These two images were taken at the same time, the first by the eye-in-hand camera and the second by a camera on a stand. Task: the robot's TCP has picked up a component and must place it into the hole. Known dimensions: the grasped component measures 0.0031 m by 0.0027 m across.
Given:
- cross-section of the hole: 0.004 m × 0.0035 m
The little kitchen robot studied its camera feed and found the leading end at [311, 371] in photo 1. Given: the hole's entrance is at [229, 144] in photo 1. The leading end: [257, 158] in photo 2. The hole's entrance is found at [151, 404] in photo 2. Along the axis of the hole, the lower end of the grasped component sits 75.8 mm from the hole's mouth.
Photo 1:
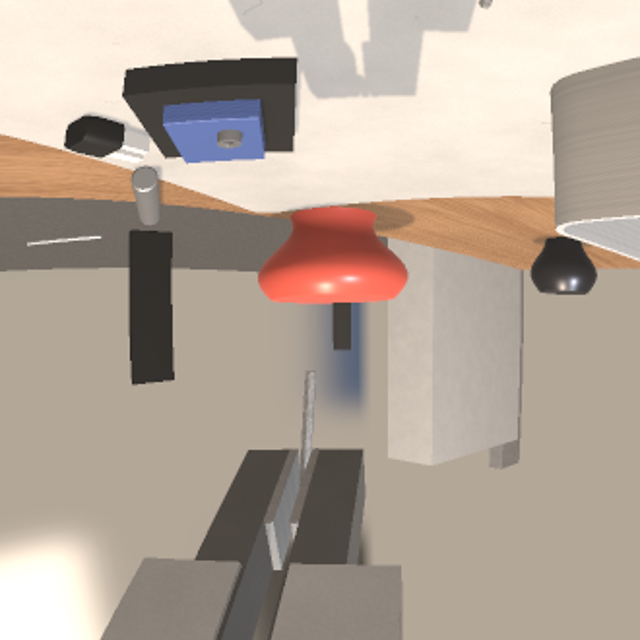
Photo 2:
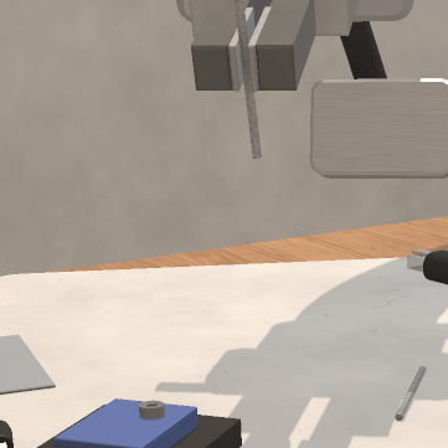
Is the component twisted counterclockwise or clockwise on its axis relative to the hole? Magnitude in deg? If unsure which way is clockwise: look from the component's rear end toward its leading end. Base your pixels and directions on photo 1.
Can't tell exactly from this view: probably between 3 deg counterclockwise and 55 deg counterclockwise. I'd look again from closer, or from another side.
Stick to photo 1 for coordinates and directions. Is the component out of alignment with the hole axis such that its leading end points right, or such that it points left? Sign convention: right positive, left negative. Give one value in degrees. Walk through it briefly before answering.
Leading end at [311, 371]
20 mm back along its center line: [306, 445]
If it were straight, that would be at [313, 445]
The difference has a component of 6.4 px left
At about 3.67 px/mm, that's 6.4 / 3.67 = 1.7 mm
Its rear end leans asin(1.7 / 20) = 5° that way, so its leading end points right
=> +5
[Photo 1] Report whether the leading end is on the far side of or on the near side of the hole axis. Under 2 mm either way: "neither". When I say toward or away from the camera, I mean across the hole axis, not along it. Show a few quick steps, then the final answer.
Photo 1: leading end at [311, 371], hole at [229, 144]
Photo 2: leading end at [257, 158], hole at [151, 404]
Let g be the gap along the axis, d the offset away from photo 1's camera, and s the offset to the right in photo 1
s ≈ 24.7 mm
In photo 1 it looks 58.2 mm out along the axis: 0.94 g + 0.35 d - 0.02 s = 58.2
In photo 2 it looks 77.2 mm out along the axis: 0.95 g - 0.27 d - 0.16 s = 77.2
Solving: g = 75.5 mm, d = -35.0 mm
=> Near side
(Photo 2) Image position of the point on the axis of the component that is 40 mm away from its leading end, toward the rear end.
[242, 29]
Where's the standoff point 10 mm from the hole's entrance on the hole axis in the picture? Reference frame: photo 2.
[149, 375]
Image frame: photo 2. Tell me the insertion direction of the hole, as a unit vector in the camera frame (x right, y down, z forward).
[0.02, 0.94, 0.35]
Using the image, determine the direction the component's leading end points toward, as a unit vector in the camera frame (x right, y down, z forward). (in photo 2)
[0.11, 0.94, 0.32]
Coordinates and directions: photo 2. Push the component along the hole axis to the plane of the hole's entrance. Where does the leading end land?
[264, 382]
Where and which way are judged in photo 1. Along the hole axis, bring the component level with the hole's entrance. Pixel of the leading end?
[313, 101]
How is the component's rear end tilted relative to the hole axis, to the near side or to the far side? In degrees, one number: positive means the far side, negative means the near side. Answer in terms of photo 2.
+2
